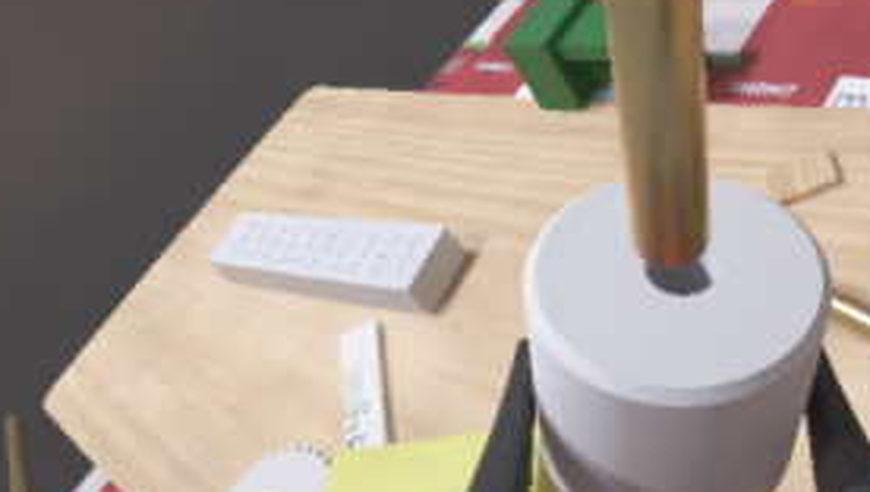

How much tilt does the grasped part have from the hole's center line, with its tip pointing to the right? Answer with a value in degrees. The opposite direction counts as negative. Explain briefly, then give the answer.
Tip at (671, 237)
20 mm back along its center line: (661, 103)
If it were straight, that would be at (678, 98)
The difference has a component of 16.9 px to the left
At about 10.09 px/mm, that's 16.9 / 10.09 = 1.7 mm
Its back end leans asin(1.7 / 20) = 5° that way, so its tip points to the right
Answer: +5
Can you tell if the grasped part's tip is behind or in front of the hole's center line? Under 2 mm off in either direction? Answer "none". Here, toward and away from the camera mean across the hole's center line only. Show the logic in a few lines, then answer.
Tip at (671, 237), hole at (681, 267)
Gap along the axis ≈ 18.5 mm
Pushed straight in, it lands at (665, 335)
Its miss has a component of 69.0 px toward the viewer
Scale that way ≈ 5.8 px/mm
Offset = 69.0 / 5.8 = 11.9 mm
Answer: in front
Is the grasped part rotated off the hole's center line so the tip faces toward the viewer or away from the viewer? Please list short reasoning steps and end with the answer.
Tip at (671, 237)
20 mm back along its center line: (661, 103)
If it were straight, that would be at (678, 98)
The difference has a component of 4.7 px toward the viewer
At about 6.23 px/mm, that's 4.7 / 6.23 = 0.8 mm
Its back end leans asin(0.8 / 20) = 2° that way, so its tip points away from the viewer
Answer: away
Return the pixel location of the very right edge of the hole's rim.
(718, 269)
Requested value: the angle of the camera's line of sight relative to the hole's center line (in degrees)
42°
